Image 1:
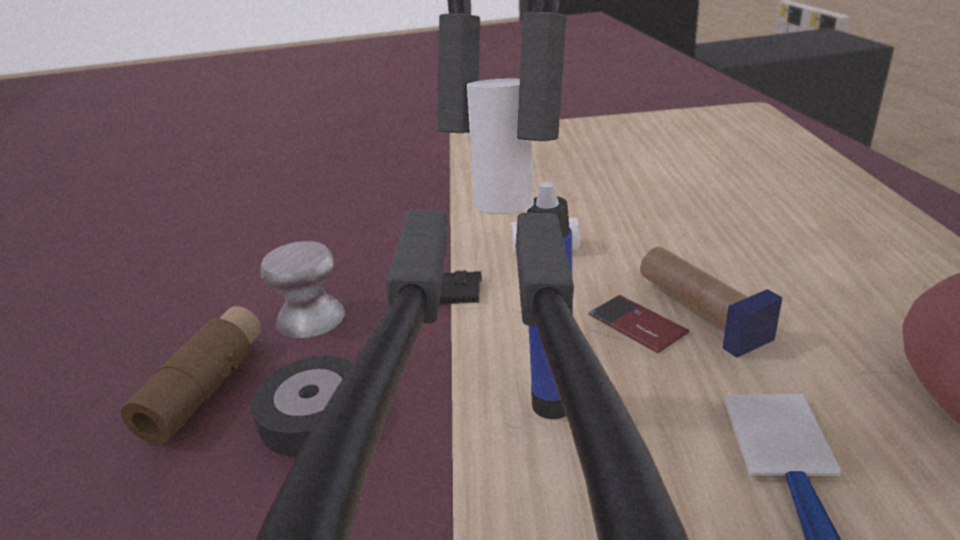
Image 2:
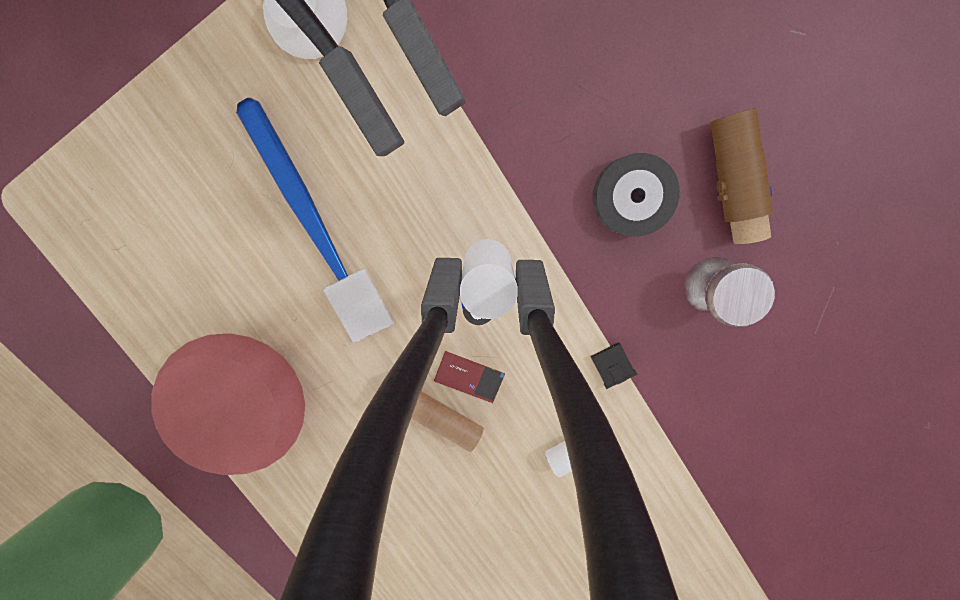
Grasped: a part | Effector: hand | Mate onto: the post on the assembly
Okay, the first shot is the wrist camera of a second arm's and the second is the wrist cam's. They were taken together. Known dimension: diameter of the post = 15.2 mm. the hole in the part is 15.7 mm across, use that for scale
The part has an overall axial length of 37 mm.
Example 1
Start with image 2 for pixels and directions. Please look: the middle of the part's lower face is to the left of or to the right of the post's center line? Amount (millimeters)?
4.2 mm right
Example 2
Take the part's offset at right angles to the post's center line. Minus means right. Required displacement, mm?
4.2 mm
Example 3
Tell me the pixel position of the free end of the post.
(477, 313)
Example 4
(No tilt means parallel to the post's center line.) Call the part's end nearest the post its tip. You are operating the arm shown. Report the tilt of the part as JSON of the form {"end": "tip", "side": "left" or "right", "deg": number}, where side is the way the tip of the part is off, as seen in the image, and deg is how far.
{"end": "tip", "side": "left", "deg": 3.2}
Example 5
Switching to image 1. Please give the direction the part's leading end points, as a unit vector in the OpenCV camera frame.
[0.06, 0.92, 0.39]
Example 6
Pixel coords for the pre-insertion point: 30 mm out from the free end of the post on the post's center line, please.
(544, 95)
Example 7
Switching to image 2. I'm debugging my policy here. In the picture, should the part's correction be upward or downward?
Downward
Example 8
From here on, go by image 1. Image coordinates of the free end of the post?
(546, 184)
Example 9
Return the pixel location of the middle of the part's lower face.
(504, 205)
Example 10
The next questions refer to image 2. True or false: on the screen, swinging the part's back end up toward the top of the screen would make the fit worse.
False
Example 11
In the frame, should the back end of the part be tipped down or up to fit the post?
up
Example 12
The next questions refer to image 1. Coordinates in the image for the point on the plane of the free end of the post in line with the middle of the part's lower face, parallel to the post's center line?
(504, 209)
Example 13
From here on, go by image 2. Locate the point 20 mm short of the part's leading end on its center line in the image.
(488, 276)
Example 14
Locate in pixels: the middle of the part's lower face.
(487, 261)
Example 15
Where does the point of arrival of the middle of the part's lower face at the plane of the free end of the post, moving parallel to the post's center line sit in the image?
(487, 261)
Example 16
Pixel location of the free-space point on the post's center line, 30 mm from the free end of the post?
(471, 335)
